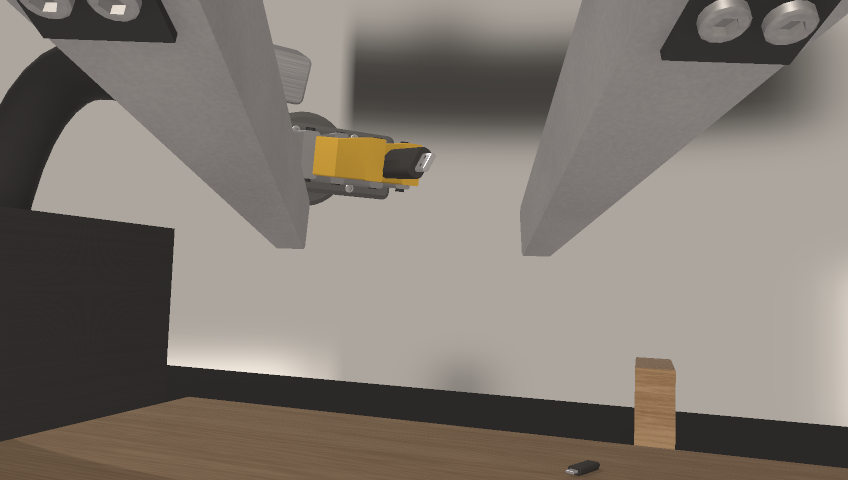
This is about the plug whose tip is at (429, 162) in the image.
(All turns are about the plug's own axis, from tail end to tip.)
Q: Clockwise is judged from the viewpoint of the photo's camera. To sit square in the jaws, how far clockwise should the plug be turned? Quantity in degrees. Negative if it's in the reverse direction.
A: -26
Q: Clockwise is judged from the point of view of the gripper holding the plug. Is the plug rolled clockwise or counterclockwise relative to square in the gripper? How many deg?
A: Counterclockwise, 26°
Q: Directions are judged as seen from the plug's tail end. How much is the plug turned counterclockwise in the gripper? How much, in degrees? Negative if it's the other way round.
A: 26
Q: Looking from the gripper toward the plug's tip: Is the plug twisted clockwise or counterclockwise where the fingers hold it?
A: Counterclockwise
